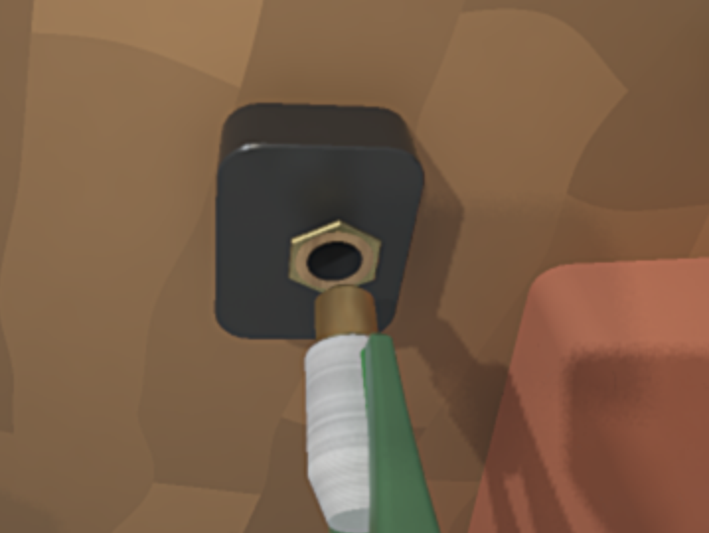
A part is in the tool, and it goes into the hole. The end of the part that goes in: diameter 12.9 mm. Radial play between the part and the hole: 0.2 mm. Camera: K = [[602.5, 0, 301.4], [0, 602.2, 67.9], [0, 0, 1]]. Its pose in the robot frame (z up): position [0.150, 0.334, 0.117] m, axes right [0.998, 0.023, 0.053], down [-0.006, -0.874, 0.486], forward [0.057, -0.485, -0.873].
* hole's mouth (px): [334, 261]
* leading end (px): [343, 296]
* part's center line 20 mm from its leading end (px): [351, 389]
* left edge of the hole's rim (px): [306, 265]
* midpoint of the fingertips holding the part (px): [359, 375]
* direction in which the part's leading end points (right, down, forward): [-0.02, -0.59, 0.81]
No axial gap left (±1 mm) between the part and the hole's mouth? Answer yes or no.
no
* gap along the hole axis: 9.8 mm
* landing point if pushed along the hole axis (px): [338, 261]
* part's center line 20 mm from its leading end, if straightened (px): [355, 382]
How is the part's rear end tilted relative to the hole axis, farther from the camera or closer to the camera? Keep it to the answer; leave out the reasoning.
farther
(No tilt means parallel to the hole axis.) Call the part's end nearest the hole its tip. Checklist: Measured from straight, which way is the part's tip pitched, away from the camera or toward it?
The tip is pitched 7° toward the camera.
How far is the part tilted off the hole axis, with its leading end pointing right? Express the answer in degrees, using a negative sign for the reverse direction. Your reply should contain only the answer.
3
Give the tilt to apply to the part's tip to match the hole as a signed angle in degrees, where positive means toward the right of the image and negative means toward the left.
-3°
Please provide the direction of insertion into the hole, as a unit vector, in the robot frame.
[0.00, 0.00, -1.00]
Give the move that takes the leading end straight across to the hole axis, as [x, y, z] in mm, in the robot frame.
[-1.0, 0.1, 0.0]
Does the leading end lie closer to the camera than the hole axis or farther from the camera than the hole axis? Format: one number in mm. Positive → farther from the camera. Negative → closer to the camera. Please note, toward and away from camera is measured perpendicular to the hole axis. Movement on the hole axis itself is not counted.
0.3
